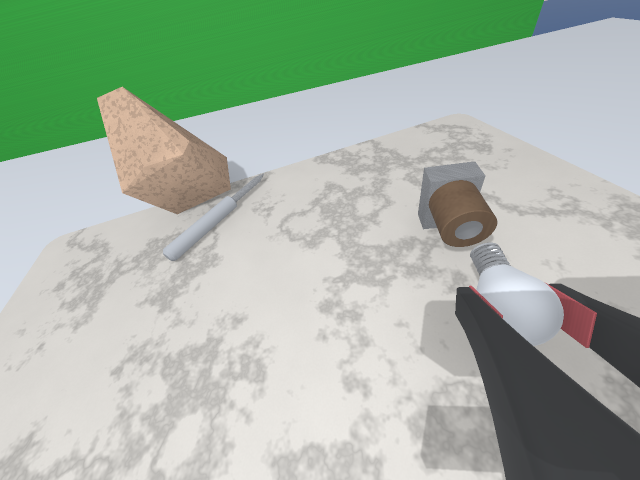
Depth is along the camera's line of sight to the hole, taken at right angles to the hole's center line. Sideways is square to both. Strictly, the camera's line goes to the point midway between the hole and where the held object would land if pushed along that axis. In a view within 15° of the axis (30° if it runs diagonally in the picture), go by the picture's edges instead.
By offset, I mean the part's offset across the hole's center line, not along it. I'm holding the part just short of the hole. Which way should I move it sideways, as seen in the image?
Left.

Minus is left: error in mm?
2 mm

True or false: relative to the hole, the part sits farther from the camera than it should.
False
